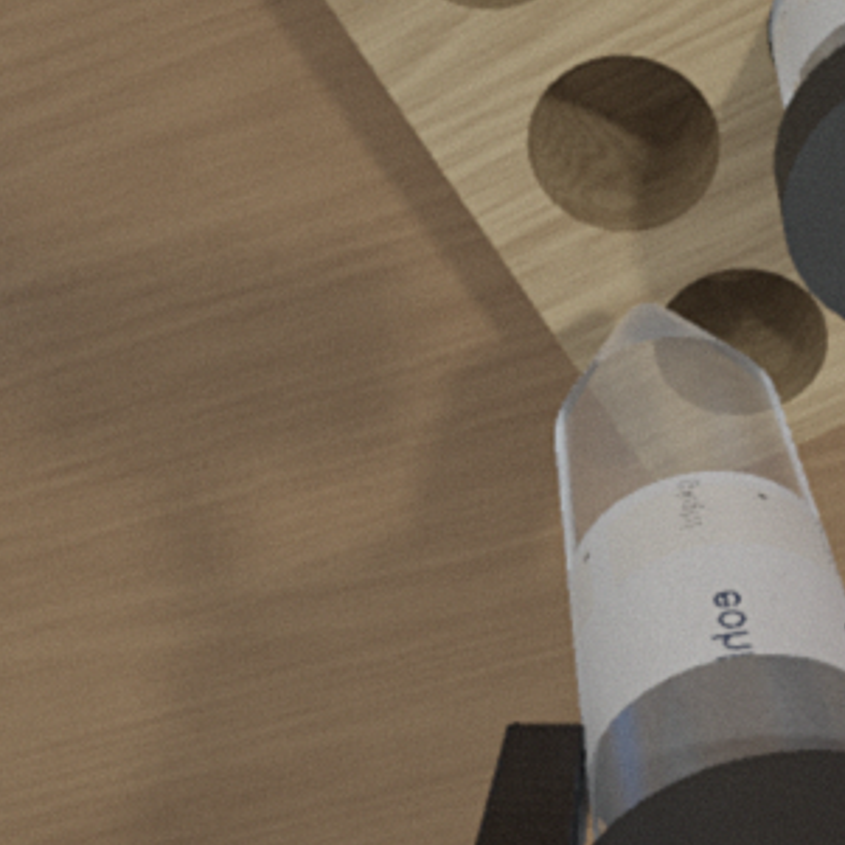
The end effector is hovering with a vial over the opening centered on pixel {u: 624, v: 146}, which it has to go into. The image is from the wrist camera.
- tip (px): [646, 324]
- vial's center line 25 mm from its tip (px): [670, 432]
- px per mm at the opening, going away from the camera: 6.1
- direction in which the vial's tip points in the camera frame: [-0.18, -0.53, 0.83]
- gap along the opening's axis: 28 mm
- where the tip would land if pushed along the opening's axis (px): [648, 228]

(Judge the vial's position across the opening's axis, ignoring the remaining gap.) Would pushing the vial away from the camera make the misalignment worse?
Yes

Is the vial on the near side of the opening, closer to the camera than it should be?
No

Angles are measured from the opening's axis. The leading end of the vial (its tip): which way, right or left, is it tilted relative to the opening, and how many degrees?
Left, 7°

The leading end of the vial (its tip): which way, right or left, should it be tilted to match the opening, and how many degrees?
Right, 7°

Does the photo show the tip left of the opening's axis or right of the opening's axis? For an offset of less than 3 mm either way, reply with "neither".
right
